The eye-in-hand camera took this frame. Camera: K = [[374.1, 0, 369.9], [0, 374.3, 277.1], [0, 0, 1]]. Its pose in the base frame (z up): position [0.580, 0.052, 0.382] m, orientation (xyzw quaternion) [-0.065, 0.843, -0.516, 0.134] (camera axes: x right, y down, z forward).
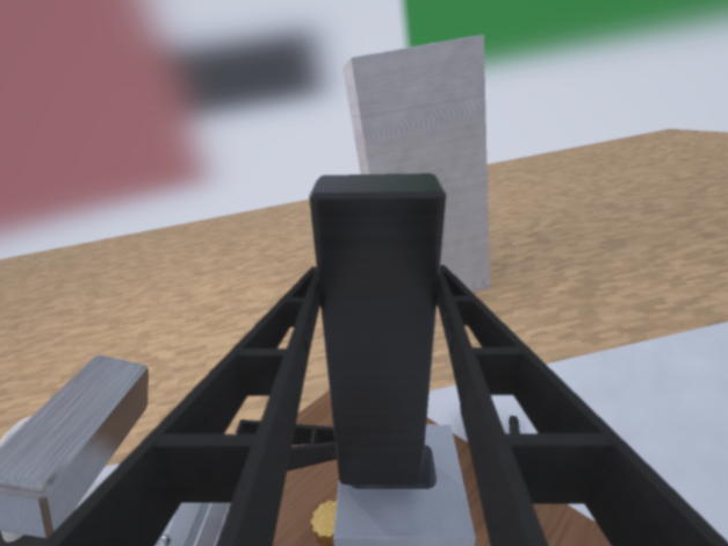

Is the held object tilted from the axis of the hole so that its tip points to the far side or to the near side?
far side
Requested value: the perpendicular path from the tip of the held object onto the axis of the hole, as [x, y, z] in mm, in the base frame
[-4.5, -2.4, -0.7]
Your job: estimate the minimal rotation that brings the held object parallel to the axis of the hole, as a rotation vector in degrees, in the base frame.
[3, 1, 0]
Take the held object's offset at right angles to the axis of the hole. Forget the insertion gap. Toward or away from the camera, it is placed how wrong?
Too much toward the camera
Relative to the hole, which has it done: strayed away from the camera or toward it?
toward
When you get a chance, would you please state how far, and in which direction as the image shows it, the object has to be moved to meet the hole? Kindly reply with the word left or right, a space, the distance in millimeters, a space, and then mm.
right 4.9 mm
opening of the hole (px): (391, 465)
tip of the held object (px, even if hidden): (380, 465)
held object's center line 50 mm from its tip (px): (379, 379)
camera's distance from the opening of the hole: 17.9 cm
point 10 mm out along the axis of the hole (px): (391, 449)
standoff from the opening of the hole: 1.8 mm
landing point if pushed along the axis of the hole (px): (380, 467)
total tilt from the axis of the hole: 4°
